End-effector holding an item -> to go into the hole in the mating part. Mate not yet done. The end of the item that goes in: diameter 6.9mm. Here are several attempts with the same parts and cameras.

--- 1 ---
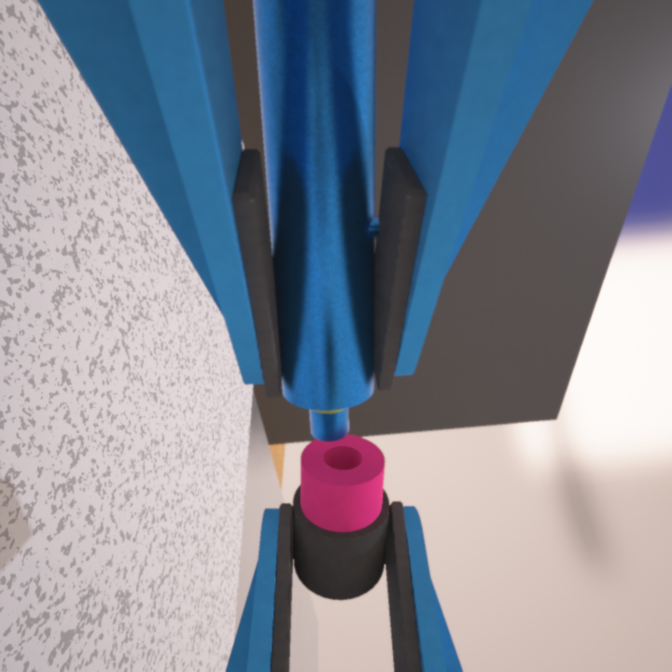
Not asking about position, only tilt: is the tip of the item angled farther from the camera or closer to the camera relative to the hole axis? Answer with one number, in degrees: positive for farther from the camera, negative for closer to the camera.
0
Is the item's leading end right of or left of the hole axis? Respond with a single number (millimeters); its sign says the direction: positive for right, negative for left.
-3
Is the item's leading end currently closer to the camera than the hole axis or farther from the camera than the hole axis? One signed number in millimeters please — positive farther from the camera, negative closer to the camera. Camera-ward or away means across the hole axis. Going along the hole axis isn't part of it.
0
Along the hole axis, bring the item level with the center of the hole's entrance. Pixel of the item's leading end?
[329, 456]

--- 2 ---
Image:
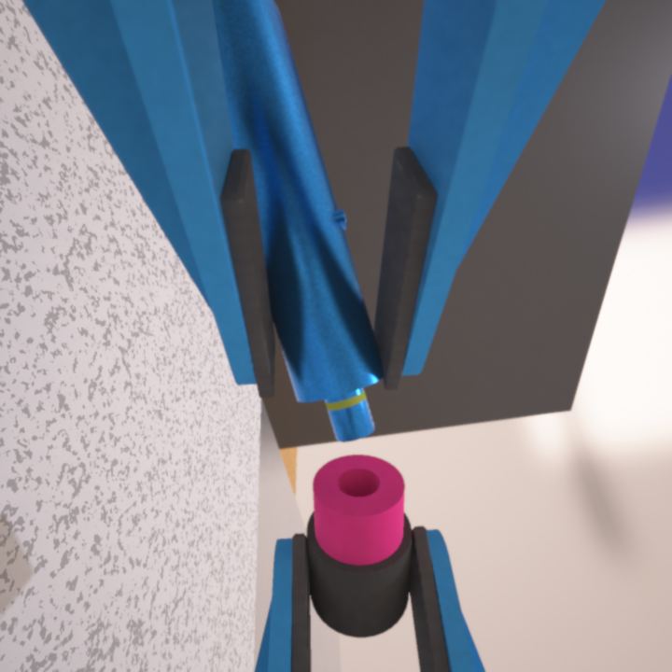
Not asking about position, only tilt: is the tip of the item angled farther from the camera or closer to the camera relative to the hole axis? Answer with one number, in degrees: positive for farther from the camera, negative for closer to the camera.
-16
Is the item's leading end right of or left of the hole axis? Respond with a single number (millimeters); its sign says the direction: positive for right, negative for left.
0
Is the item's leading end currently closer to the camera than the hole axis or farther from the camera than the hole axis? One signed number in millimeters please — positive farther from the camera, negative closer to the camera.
+3
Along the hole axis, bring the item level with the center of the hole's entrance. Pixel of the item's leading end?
[356, 469]

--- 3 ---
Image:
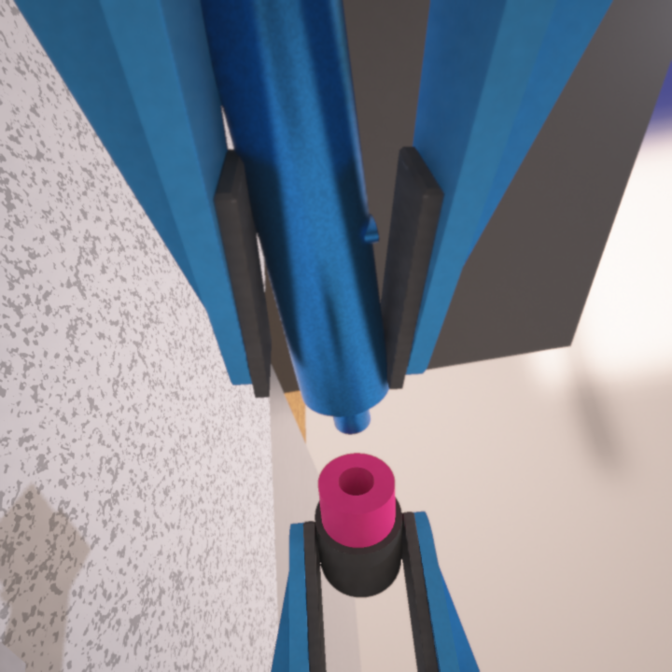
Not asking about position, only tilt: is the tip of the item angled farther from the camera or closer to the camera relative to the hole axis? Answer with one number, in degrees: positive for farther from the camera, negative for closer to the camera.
+3
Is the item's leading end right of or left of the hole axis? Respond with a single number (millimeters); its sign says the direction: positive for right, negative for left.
0
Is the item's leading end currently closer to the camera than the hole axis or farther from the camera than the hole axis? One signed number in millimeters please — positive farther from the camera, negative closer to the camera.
+1
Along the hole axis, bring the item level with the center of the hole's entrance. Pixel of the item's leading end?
[355, 476]
